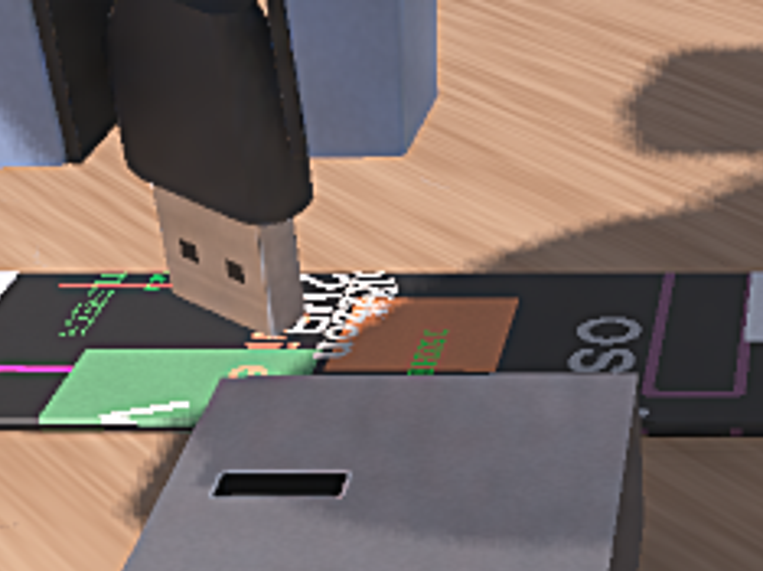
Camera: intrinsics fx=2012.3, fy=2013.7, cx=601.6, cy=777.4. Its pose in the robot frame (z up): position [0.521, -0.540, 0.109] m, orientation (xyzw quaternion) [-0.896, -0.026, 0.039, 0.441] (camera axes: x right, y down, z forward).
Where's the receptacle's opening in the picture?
(280,485)
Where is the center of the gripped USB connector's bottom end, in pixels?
(239,305)
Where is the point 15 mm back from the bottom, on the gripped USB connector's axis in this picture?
(214,150)
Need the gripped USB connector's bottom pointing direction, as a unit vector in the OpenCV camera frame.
[0.00, 0.67, 0.74]
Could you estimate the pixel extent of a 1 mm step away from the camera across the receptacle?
5.1
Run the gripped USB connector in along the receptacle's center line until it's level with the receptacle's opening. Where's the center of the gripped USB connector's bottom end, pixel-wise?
(271,500)
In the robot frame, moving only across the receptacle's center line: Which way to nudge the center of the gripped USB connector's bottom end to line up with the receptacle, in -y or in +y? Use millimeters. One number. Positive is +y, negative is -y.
3
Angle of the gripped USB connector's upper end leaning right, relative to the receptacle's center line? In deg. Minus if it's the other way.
0
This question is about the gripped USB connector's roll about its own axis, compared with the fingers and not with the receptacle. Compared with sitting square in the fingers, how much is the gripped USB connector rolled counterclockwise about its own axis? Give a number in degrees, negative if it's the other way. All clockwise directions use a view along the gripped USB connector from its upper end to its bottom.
-29
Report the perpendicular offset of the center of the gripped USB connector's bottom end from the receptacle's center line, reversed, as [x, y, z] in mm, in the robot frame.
[0.2, 2.8, 0.0]
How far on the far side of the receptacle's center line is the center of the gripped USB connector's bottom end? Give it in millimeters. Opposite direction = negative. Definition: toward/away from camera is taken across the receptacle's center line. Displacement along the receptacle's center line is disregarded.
-3
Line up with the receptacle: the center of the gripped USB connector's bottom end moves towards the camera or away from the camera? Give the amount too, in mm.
3 mm away
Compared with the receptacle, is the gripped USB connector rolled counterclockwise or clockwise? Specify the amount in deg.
31° clockwise
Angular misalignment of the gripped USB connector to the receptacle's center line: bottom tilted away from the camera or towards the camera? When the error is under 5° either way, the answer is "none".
away
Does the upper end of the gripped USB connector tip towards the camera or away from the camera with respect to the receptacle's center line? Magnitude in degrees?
11° towards
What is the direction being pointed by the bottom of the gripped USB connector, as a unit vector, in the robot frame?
[-0.06, 0.18, -0.98]
